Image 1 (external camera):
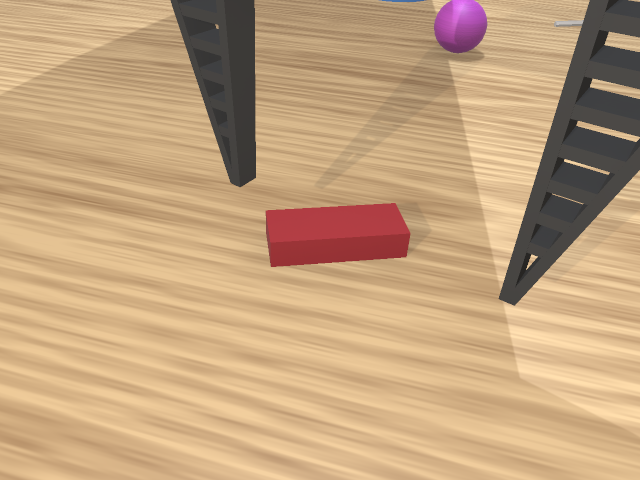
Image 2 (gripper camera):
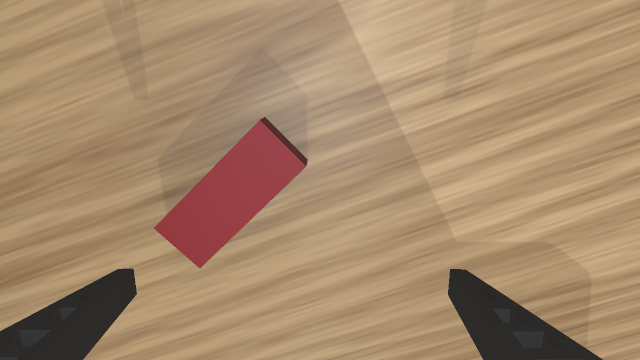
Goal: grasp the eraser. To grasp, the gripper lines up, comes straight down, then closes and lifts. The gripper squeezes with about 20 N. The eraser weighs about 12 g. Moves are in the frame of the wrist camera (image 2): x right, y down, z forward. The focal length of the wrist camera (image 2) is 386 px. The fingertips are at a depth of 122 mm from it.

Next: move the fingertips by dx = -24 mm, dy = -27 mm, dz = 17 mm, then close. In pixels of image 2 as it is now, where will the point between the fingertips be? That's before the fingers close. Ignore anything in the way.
(229, 194)

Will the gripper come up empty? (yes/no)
no
